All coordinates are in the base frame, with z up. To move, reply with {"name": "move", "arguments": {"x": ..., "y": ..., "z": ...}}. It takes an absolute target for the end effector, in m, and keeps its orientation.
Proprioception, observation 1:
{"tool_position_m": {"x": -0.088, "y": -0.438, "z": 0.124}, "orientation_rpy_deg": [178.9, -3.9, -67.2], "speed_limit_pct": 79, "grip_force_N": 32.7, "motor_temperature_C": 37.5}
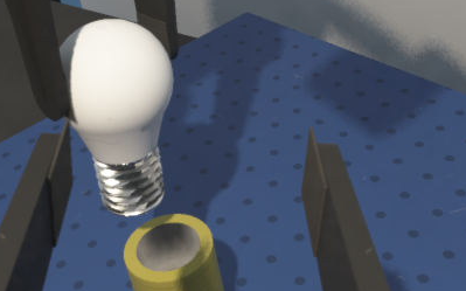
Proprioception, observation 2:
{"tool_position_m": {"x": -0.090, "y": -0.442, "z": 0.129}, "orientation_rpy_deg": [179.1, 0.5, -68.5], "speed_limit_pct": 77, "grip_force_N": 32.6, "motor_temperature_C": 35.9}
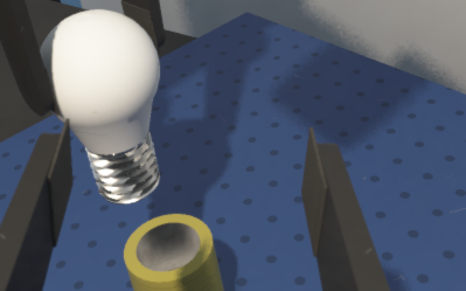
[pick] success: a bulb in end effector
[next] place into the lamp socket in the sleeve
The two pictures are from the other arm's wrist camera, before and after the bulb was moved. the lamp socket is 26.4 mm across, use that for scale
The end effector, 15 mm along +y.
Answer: {"name": "move", "arguments": {"x": -0.090, "y": -0.427, "z": 0.129}}
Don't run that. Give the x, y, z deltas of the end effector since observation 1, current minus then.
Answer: {"x": -0.002, "y": -0.004, "z": 0.005}
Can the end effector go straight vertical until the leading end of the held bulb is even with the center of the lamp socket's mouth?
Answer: {"name": "move", "arguments": {"x": -0.090, "y": -0.442, "z": 0.104}}
